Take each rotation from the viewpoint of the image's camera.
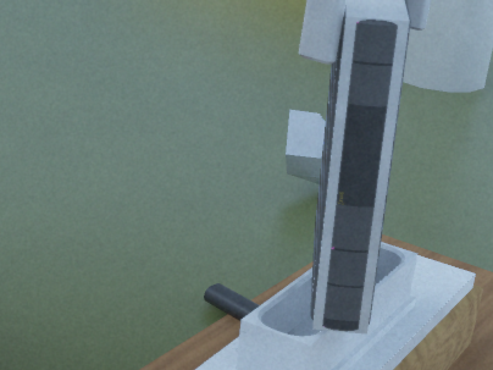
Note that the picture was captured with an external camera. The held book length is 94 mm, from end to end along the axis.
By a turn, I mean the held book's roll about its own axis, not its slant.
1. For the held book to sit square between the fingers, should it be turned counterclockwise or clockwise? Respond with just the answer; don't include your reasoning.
Clockwise
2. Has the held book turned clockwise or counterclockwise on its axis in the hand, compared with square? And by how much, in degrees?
Counterclockwise, 26 degrees
